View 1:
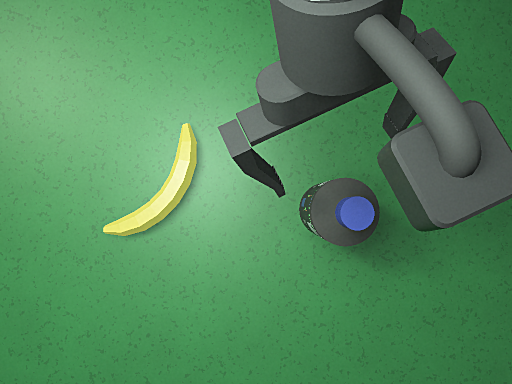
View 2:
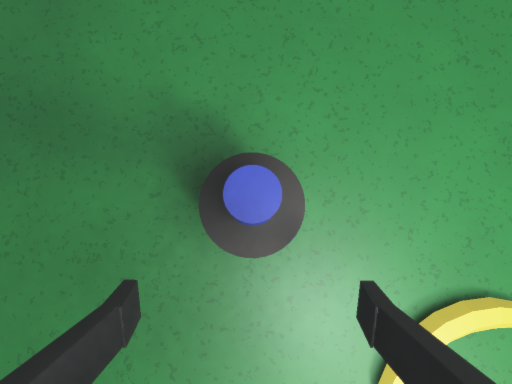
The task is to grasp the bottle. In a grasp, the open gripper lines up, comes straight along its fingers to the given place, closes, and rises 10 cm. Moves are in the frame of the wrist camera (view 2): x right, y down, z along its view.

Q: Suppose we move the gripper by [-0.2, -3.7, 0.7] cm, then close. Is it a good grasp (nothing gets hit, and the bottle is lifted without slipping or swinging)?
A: No
